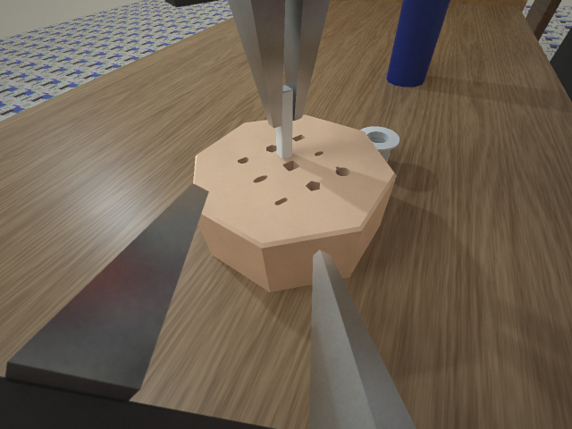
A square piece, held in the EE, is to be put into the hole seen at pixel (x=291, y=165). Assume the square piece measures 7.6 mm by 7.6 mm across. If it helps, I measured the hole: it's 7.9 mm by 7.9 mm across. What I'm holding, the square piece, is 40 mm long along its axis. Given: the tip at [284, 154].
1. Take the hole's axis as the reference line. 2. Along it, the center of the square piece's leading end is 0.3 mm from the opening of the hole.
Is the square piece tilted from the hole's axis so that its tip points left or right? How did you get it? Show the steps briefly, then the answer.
Tip at [284, 154]
30 mm back along its center line: [283, 107]
If it were straight, that would be at [281, 108]
The difference has a component of 2.3 px right
At about 1.85 px/mm, that's 2.3 / 1.85 = 1.2 mm
Its top leans asin(1.2 / 30) = 2° that way, so its tip points left
So: Left

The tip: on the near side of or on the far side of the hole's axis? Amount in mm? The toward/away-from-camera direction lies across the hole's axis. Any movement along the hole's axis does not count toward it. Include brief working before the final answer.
Tip at [284, 154], hole at [291, 165]
Gap along the axis ≈ 0.3 mm
Pushed straight in, it lands at [284, 155]
Its miss has a component of 10.7 px to the far side
Scale that way ≈ 0.98 px/mm
Offset = 10.7 / 0.98 = 10.9 mm
So: 10.9 mm to the far side
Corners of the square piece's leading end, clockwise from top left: [277, 154], [286, 150], [291, 155], [282, 159]
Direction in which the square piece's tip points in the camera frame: [0.01, 0.69, 0.72]
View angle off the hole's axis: 53°
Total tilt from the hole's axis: 3°
